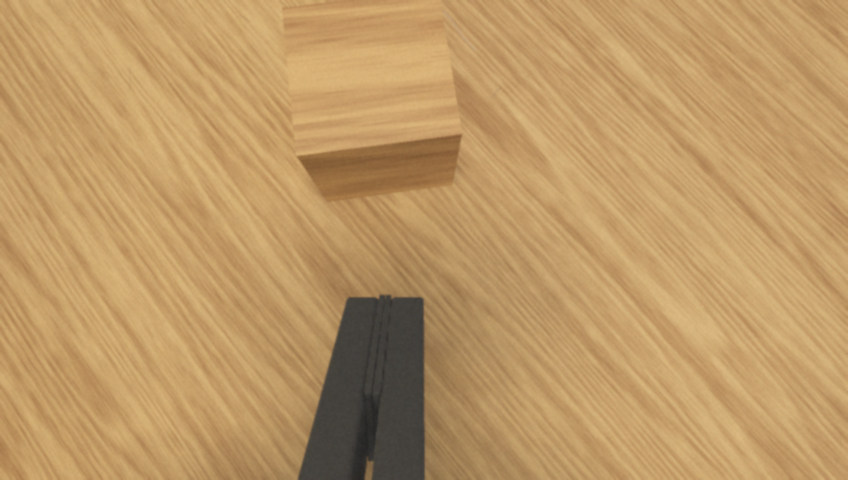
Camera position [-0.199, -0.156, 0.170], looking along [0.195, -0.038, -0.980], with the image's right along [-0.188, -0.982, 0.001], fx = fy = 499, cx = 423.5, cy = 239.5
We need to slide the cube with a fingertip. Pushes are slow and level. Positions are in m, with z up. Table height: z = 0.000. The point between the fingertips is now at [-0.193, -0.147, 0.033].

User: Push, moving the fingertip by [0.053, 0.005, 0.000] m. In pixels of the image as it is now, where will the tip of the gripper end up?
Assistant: [336, 146]

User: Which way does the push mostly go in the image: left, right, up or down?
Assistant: up

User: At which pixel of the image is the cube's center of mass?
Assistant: [377, 106]

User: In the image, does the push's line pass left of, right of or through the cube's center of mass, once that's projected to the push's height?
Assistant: Left of it

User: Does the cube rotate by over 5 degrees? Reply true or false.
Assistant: true
